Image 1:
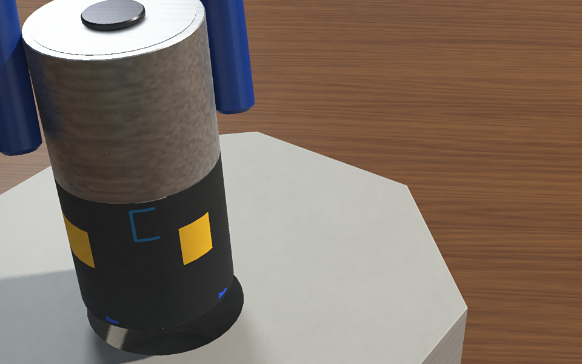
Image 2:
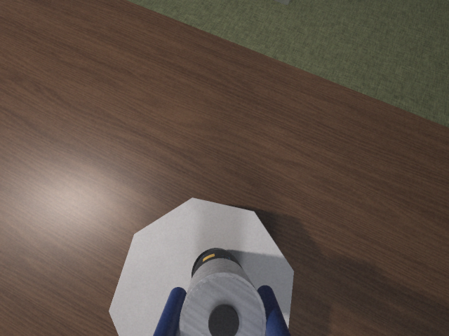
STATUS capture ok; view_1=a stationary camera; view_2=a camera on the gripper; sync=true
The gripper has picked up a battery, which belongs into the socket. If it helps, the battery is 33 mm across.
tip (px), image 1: (157, 278)
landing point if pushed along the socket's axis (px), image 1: (160, 304)
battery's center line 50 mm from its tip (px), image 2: (221, 308)
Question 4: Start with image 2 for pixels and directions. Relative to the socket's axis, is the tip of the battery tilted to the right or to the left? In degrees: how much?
left, 2.8 deg
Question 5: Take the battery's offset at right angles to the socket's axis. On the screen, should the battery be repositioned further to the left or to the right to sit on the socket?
It should be repositioned further to the left.
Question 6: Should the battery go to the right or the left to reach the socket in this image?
The left
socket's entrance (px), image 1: (166, 300)
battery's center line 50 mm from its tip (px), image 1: (123, 72)
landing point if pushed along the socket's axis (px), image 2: (217, 273)
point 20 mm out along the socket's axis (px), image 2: (215, 283)
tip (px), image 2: (217, 276)
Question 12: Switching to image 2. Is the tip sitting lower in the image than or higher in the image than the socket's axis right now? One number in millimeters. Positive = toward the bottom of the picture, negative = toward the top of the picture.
-0.6
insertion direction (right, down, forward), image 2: [-0.02, 0.29, 0.96]
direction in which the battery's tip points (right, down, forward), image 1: [0.05, 0.83, 0.56]
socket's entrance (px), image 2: (216, 274)
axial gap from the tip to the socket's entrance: 7.1 mm
